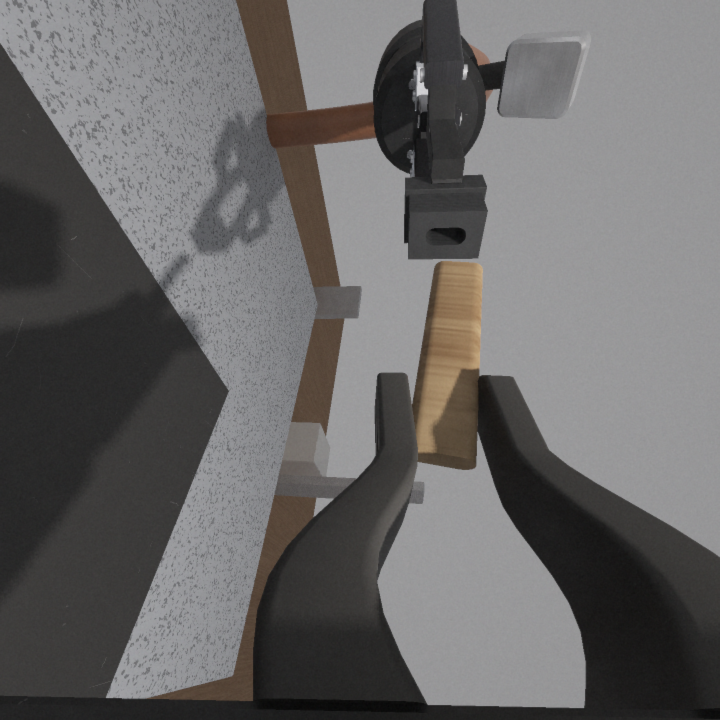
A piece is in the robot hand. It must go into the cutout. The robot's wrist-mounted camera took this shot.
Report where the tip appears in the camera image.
(458, 270)
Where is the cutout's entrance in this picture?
(445, 236)
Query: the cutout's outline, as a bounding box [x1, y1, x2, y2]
[425, 227, 466, 245]
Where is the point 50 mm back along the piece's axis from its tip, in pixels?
(440, 450)
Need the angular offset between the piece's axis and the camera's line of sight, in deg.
38°
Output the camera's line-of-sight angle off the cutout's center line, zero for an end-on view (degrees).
29°
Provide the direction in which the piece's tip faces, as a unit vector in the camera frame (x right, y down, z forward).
[0.22, -0.78, 0.58]
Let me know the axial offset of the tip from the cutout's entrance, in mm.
27.7 mm
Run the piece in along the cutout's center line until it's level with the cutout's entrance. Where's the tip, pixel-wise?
(449, 219)
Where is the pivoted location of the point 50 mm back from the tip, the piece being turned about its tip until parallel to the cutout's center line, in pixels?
(488, 445)
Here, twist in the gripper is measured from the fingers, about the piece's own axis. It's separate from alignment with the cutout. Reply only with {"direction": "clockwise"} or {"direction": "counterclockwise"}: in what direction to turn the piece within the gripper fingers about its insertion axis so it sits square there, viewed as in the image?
{"direction": "clockwise"}
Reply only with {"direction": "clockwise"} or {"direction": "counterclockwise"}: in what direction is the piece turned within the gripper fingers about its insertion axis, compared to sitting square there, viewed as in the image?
{"direction": "counterclockwise"}
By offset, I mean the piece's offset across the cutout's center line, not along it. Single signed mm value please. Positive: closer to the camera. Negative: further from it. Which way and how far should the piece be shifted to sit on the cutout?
-5.5
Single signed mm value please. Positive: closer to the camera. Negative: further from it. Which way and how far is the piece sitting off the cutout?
5.5
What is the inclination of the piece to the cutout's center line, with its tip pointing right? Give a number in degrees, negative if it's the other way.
9
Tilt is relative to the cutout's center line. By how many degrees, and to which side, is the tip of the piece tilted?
9° to the right
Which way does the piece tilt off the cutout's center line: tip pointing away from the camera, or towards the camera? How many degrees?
Towards, 2°
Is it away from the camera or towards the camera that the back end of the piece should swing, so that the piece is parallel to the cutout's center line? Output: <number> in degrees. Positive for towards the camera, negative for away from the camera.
2
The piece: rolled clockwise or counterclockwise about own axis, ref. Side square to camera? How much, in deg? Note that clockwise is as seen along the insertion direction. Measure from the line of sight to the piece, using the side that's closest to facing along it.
Clockwise, 2°
